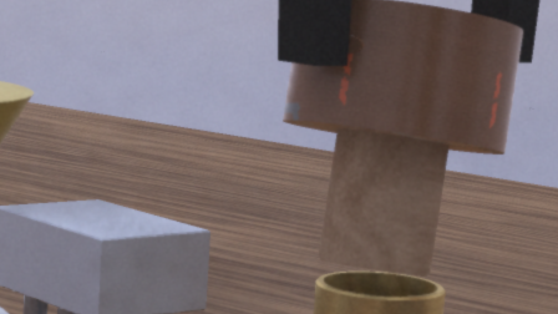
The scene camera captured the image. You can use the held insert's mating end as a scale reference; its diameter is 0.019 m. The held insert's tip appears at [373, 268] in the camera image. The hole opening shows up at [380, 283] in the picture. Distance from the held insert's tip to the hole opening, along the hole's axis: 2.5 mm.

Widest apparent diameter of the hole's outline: 114 px
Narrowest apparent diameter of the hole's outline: 22 px
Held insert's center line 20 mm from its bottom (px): [391, 151]
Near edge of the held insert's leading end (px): [373, 269]
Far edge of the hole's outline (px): [381, 272]
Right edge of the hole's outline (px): [437, 288]
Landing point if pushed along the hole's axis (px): [372, 282]
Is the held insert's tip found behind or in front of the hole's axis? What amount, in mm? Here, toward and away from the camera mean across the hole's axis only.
0.4 mm behind
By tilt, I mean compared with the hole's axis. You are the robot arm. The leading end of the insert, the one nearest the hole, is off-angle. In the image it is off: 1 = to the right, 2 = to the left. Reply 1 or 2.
2
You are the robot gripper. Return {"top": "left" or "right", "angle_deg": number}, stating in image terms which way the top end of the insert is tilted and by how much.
{"top": "right", "angle_deg": 4}
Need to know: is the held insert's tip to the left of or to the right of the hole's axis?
Left
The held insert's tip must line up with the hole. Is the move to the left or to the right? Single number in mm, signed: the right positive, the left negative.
1.4
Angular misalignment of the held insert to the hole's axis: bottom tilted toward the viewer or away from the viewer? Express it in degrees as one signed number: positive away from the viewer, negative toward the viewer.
-9
